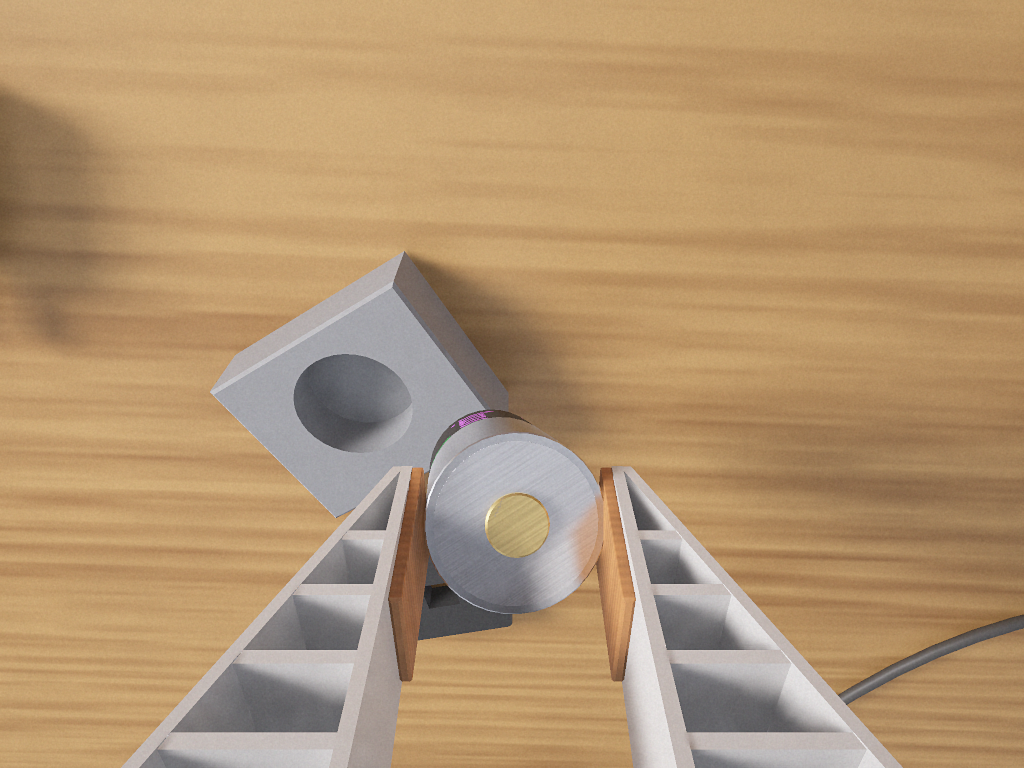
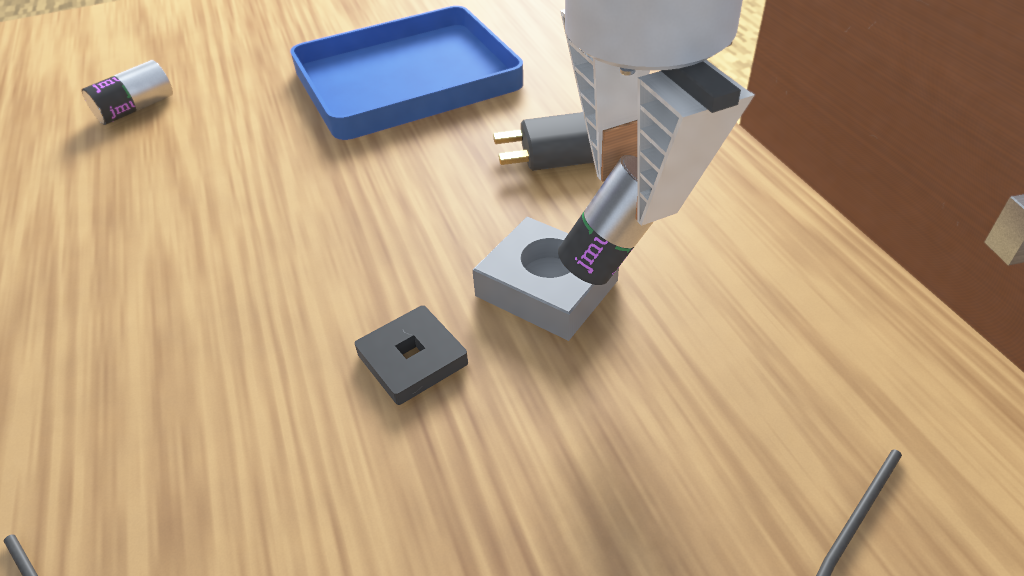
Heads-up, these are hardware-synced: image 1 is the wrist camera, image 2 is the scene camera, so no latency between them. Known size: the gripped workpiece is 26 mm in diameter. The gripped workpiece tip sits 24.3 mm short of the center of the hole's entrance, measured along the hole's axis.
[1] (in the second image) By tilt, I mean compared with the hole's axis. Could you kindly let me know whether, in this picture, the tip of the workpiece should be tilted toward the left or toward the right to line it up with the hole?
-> The tip should be tilted toward the right.

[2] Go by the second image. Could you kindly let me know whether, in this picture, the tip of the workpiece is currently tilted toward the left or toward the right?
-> The tip is tilted toward the left.

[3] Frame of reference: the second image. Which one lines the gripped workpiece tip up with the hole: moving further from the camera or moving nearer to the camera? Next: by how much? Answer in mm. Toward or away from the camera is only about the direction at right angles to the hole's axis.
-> further, 30.3 mm

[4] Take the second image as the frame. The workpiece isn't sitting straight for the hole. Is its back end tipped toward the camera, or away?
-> Away

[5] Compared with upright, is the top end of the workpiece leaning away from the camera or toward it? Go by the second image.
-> away

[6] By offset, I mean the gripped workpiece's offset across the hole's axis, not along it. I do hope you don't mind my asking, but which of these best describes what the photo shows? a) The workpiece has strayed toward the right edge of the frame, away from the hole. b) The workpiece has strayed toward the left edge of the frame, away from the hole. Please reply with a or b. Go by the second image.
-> a

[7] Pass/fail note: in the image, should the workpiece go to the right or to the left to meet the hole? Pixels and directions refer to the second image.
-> To the left

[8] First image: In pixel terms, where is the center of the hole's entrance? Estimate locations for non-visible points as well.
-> (353, 405)

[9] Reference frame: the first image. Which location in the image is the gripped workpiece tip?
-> (490, 470)

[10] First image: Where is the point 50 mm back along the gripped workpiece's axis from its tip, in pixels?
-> (516, 523)

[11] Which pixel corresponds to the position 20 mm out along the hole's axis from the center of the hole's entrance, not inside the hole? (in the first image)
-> (335, 456)

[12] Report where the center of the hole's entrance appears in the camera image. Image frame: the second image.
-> (549, 257)

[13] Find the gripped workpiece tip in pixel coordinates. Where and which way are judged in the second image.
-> (583, 264)

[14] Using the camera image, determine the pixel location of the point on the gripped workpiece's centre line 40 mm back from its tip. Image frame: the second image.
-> (634, 194)

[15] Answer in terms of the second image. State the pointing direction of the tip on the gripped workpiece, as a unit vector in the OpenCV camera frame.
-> [-0.47, 0.70, 0.55]

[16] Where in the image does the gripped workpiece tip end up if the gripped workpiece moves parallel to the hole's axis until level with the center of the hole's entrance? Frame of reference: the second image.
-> (581, 302)

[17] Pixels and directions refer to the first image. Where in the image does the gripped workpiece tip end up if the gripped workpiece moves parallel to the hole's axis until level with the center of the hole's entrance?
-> (493, 407)

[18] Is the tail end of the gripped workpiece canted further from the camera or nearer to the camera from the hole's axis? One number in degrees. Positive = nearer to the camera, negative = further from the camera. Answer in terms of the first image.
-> +31
